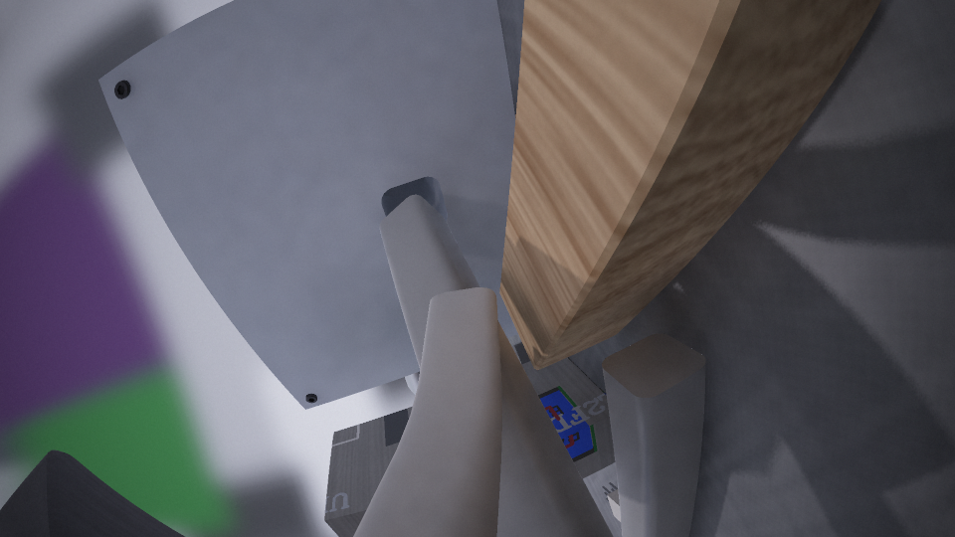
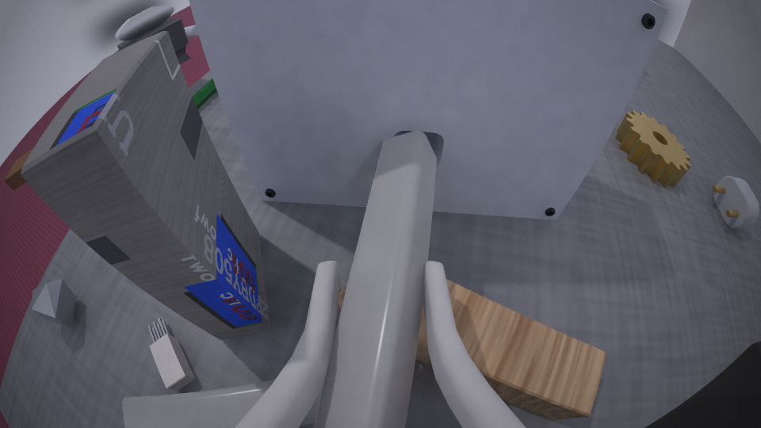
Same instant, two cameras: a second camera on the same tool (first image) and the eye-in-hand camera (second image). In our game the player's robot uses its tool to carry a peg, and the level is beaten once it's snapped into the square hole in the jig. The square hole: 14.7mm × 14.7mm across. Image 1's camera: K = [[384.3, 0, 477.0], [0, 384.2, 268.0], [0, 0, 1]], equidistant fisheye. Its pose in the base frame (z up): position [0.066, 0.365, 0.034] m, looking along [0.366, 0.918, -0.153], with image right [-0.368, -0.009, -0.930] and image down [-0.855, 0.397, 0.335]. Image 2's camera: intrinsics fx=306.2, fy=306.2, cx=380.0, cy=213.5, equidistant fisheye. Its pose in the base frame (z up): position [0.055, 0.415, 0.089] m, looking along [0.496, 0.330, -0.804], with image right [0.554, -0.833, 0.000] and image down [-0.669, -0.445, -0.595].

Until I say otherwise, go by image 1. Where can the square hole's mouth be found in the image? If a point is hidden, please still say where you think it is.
x=415, y=209
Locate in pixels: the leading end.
x=412, y=224
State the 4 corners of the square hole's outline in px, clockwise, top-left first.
x=377, y=192, x=437, y=172, x=450, y=224, x=395, y=243
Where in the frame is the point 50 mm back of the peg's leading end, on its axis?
x=487, y=404
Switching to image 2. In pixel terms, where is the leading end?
x=410, y=151
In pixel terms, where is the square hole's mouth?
x=417, y=151
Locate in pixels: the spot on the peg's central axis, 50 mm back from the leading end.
x=379, y=327
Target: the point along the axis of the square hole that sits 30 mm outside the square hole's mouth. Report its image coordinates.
x=416, y=237
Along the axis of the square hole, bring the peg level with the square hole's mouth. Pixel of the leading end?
x=410, y=145
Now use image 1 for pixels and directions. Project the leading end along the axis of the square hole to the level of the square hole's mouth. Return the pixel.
x=410, y=219
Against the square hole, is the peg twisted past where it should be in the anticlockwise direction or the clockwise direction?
anticlockwise
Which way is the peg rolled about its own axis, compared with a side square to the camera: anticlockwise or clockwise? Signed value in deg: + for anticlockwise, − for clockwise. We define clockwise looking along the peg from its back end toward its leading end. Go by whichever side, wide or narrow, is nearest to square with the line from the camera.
24
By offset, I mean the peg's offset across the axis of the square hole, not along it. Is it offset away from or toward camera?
Away
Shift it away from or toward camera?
Toward
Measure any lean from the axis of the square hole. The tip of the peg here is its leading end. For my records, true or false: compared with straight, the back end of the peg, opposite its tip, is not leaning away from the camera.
False
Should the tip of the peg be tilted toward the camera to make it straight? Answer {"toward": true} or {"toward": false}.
{"toward": false}
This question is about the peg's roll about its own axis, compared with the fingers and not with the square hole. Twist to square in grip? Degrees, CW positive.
+27°
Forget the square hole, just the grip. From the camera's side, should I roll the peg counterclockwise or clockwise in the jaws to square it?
clockwise
